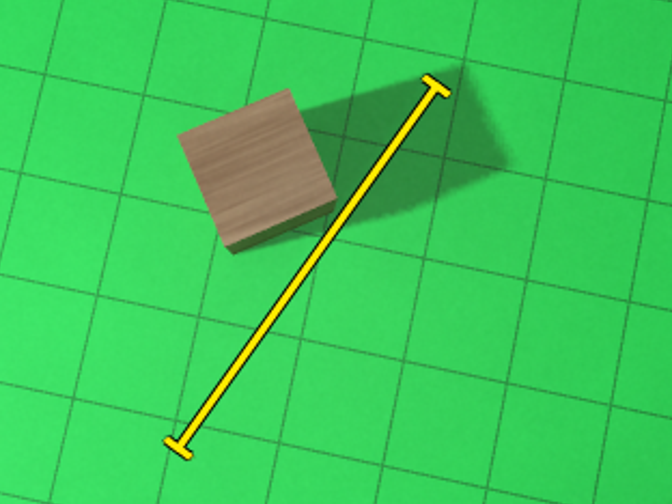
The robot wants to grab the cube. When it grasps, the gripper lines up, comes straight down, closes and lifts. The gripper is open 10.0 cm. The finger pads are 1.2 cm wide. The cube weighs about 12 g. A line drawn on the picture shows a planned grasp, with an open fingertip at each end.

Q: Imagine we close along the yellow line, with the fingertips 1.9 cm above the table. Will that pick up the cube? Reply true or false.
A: false
